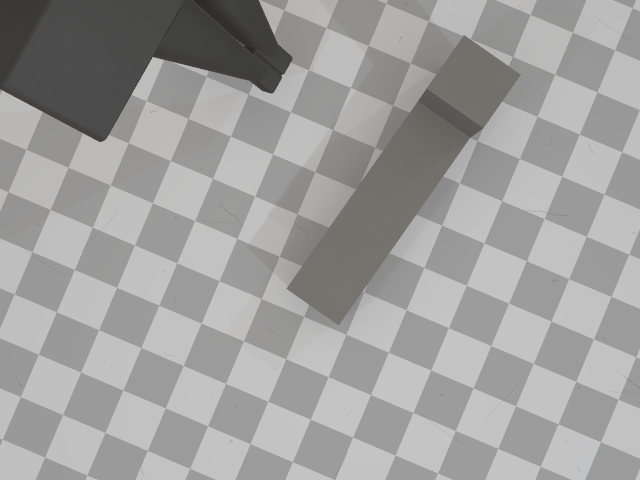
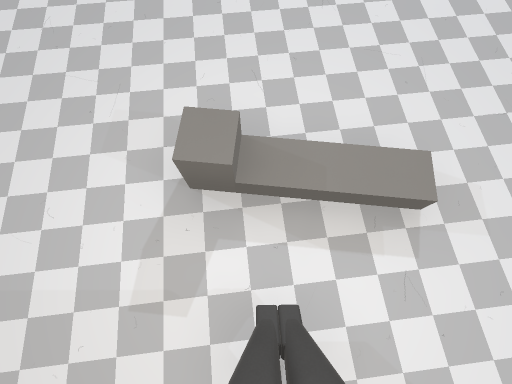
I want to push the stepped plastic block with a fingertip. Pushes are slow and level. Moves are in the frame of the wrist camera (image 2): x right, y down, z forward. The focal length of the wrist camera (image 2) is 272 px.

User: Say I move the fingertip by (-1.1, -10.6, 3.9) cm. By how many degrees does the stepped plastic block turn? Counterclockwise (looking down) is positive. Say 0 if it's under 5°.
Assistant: -39

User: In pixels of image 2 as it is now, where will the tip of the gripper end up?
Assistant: (253, 101)

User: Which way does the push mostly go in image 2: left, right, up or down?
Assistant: up

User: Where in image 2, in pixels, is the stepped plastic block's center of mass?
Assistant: (287, 165)

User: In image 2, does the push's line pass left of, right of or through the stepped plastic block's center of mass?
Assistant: Left of it

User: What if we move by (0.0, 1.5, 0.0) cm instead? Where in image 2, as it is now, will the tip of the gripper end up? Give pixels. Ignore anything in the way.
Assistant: (278, 345)

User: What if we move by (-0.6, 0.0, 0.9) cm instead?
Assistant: (262, 303)

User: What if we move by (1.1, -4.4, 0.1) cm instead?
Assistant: (302, 212)
